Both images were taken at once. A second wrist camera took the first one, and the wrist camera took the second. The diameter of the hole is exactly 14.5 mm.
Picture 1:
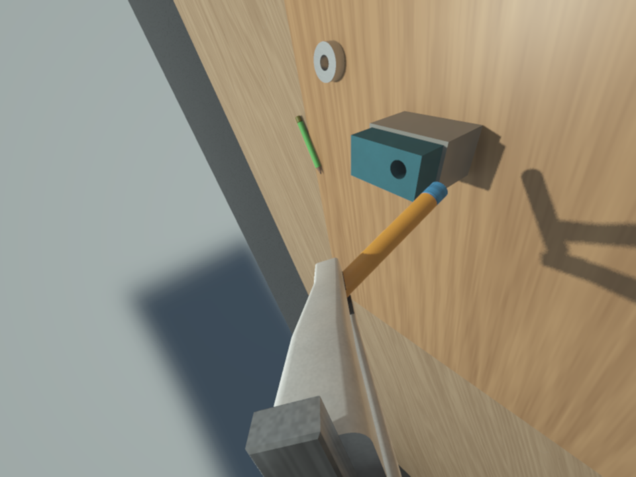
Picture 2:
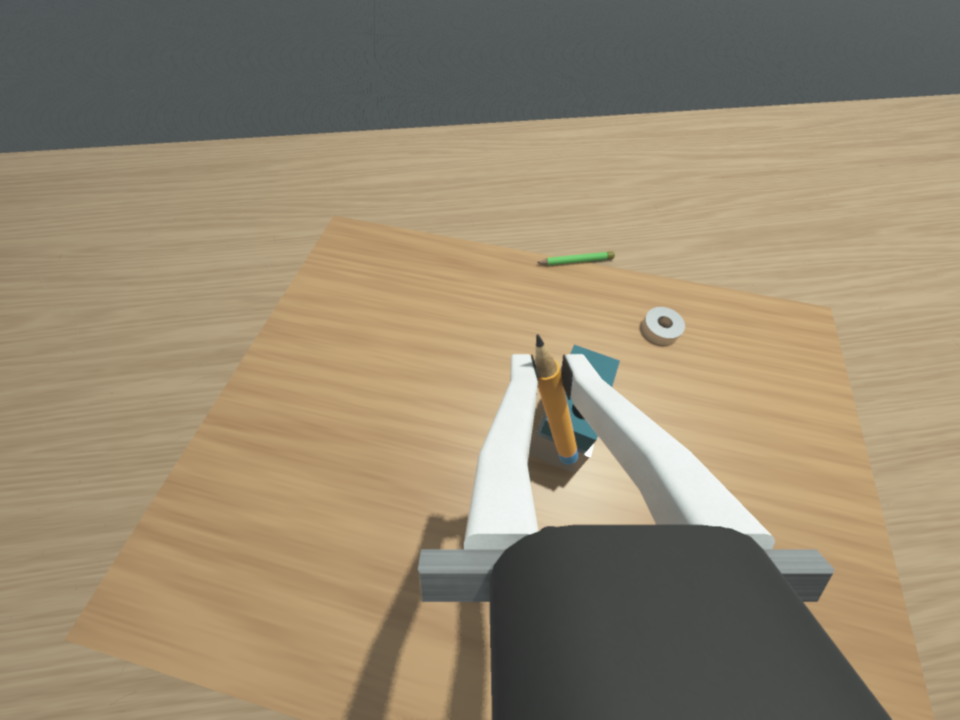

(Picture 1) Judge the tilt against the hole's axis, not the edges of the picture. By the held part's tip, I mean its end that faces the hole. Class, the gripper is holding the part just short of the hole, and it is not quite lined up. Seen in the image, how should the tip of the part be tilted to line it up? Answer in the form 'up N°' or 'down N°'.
down 13°
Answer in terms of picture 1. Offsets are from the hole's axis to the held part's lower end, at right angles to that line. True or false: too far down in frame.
True
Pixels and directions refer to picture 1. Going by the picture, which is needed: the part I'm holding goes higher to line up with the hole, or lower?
higher
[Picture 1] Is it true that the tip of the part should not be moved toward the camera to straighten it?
Yes
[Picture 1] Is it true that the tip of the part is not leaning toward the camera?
No
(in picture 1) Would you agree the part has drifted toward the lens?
Yes
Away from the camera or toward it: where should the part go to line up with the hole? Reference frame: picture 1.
Away from it
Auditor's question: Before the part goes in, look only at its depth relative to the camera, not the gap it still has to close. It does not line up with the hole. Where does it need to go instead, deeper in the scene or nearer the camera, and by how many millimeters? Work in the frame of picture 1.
Deeper in the scene, 27 mm
